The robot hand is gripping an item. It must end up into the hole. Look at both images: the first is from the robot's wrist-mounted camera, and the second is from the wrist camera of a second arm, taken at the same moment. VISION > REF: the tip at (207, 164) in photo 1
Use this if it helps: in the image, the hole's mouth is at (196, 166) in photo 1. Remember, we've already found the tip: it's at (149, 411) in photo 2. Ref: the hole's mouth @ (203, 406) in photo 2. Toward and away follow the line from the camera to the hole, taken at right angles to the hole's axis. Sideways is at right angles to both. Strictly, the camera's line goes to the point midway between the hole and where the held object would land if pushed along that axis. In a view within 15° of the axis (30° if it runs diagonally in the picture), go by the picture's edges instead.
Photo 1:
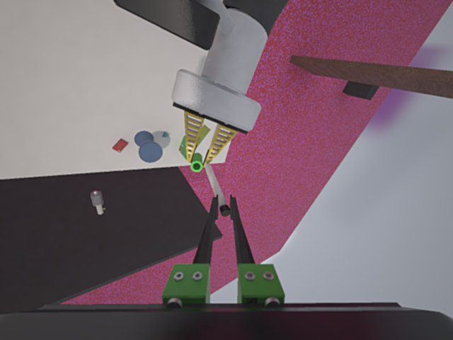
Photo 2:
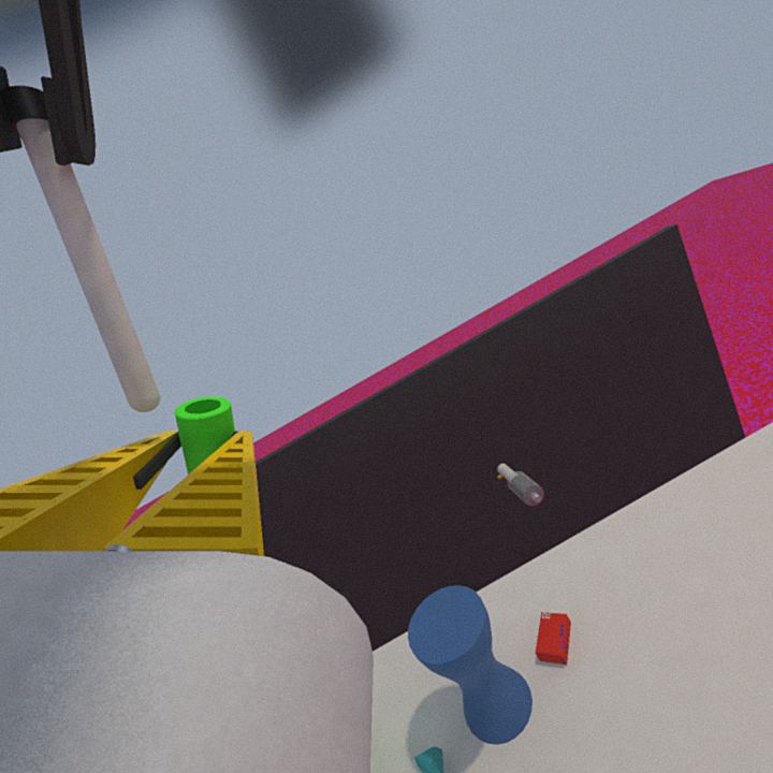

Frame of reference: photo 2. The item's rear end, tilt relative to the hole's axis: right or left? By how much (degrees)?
8° left
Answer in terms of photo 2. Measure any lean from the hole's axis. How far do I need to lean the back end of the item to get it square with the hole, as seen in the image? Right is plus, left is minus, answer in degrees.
8°
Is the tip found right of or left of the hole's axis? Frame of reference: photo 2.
left
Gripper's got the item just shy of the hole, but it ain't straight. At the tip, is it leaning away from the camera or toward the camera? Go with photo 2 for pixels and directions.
Toward
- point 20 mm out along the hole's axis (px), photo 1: (196, 171)
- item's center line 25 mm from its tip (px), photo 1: (211, 175)
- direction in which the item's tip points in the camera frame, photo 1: [-0.31, -0.58, 0.75]
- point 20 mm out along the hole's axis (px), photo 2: (192, 348)
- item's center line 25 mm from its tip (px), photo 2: (118, 333)
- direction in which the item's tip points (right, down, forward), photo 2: [0.26, 0.95, 0.19]
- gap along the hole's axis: 0.0021 m
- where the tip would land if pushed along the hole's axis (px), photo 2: (150, 417)
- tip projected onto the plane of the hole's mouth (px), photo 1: (206, 164)
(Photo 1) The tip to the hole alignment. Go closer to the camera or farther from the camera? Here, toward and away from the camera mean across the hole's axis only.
farther
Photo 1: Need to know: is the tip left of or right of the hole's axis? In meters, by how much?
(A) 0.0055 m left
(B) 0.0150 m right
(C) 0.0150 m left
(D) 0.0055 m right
B
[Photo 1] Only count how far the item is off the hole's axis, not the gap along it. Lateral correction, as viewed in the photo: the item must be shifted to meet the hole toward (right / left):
Left
